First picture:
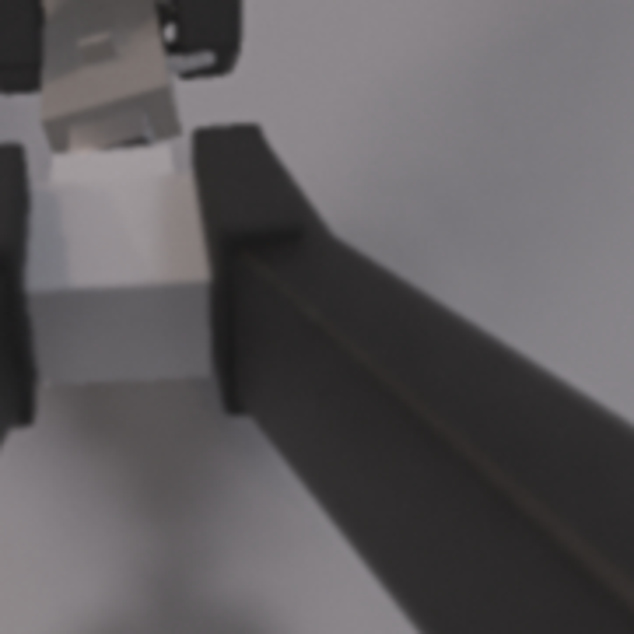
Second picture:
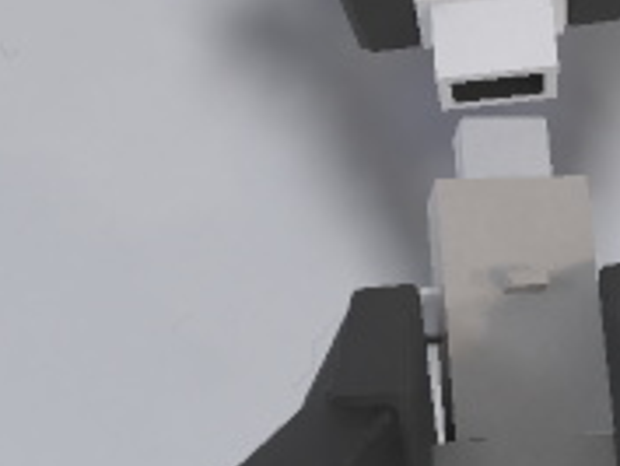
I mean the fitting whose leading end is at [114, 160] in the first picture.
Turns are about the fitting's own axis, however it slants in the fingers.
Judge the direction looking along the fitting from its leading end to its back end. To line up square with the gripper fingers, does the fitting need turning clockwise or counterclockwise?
Clockwise
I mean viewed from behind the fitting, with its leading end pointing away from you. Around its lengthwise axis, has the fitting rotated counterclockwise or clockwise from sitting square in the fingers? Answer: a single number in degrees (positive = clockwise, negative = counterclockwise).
+13
